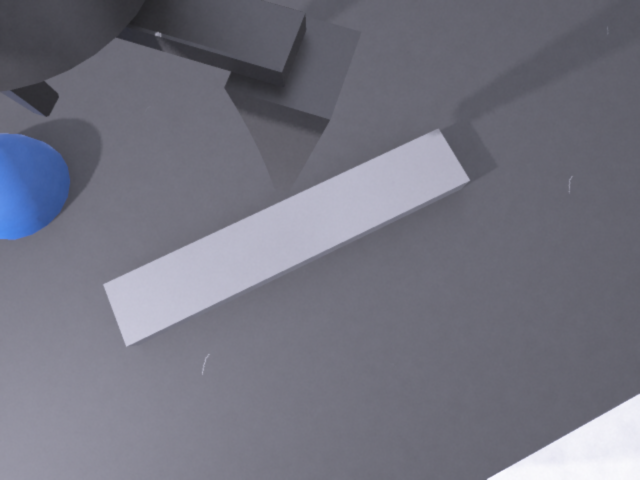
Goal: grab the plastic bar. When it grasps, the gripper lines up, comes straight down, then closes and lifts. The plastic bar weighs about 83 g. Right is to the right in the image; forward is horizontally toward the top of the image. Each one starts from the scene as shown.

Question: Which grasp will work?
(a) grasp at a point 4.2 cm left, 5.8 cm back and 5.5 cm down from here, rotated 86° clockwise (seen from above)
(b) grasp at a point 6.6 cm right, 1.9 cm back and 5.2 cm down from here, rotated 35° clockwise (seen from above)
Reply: (b)

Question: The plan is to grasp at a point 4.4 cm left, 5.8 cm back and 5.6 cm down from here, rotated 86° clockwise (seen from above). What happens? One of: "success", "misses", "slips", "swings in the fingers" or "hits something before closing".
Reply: slips

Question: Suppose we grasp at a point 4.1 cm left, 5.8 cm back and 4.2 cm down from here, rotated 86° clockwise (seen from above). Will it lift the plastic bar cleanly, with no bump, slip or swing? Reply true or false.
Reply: false

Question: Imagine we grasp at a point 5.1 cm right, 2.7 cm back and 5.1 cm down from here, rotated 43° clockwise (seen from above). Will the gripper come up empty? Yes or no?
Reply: No
